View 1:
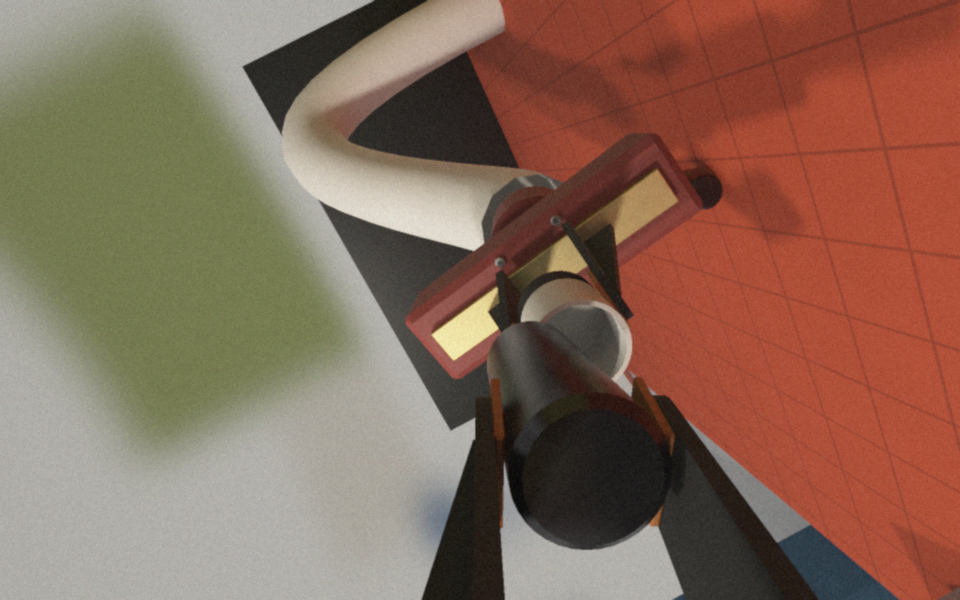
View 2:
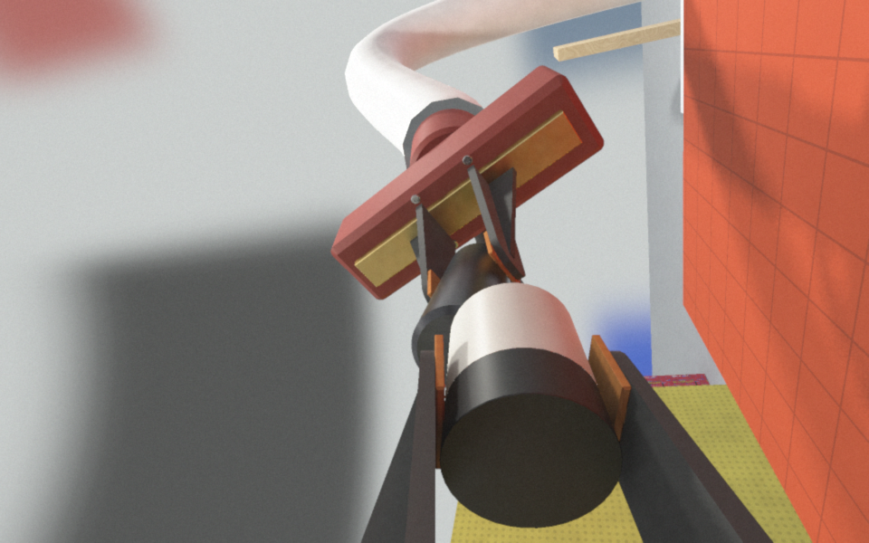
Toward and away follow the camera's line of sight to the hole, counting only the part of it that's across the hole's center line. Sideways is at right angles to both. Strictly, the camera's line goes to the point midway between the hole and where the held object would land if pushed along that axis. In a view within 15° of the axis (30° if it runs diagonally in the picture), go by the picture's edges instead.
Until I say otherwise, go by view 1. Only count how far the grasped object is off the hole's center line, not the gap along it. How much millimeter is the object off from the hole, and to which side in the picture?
15.5 mm to the left
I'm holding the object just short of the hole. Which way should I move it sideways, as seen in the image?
Right.
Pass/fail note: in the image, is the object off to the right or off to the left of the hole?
Off to the left
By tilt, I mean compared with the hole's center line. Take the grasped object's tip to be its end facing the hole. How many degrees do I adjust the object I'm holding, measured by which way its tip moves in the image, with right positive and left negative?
4°
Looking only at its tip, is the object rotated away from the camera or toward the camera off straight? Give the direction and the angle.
Away from the camera, 8°
